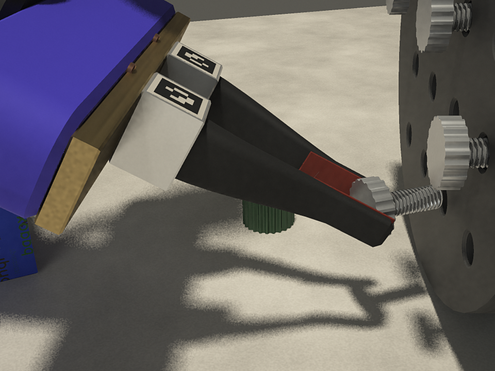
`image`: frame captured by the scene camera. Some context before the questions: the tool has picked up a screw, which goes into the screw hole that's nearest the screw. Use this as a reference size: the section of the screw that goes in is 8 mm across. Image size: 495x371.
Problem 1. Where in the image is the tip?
[436, 196]
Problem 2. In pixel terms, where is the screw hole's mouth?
[442, 200]
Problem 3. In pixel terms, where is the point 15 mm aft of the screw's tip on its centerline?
[394, 203]
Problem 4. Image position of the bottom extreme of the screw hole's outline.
[442, 214]
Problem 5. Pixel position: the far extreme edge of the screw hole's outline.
[439, 200]
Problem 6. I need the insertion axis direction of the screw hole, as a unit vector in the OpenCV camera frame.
[1.00, 0.00, -0.05]
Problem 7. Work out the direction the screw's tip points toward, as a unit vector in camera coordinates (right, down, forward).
[0.95, -0.16, 0.26]
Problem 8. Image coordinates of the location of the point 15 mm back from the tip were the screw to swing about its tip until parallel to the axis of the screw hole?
[388, 196]
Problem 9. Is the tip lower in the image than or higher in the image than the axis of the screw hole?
higher
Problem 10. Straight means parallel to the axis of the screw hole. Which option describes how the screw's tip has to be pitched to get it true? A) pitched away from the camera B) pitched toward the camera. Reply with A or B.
B
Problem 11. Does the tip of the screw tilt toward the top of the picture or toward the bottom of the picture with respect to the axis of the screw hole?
up
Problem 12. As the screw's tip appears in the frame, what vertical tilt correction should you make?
Tip tilted down
